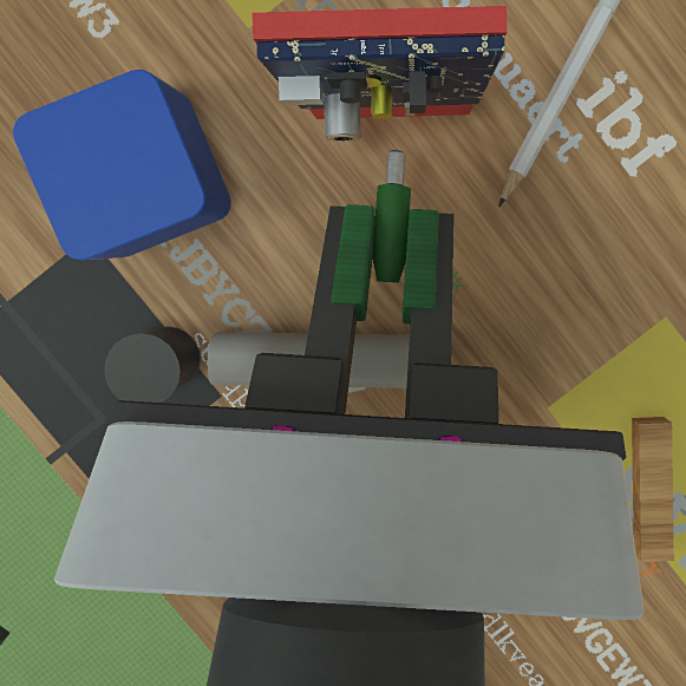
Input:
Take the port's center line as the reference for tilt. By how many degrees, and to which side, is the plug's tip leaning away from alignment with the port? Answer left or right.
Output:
6 degrees, right
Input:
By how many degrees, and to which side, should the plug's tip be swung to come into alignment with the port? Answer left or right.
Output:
6 degrees, left
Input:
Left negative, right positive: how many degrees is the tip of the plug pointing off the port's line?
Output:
6°
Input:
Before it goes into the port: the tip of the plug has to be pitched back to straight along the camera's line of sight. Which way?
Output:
Toward the lens
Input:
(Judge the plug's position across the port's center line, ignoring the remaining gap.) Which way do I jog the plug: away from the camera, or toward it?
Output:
away
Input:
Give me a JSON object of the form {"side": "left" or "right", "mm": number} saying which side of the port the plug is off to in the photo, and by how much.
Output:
{"side": "right", "mm": 16}
